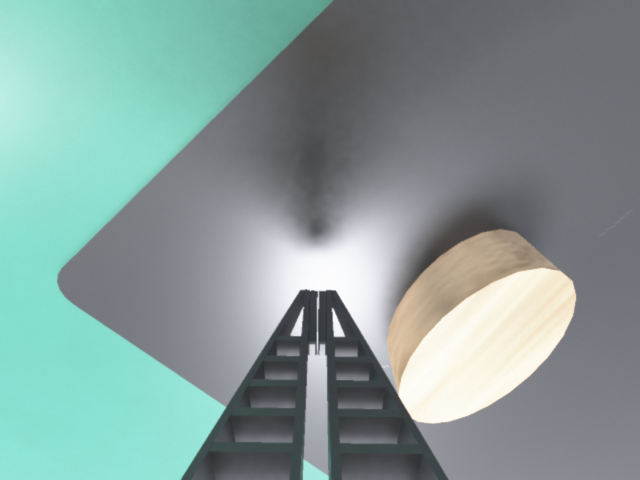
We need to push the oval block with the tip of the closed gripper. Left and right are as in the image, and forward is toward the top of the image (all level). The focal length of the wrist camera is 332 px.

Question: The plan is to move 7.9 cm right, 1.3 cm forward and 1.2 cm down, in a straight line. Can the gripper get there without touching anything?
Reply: No

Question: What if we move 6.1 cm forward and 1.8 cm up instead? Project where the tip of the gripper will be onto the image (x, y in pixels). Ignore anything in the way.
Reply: (316, 78)

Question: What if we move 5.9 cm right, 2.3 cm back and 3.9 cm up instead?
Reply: (563, 474)

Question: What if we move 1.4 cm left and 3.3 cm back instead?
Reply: (279, 370)
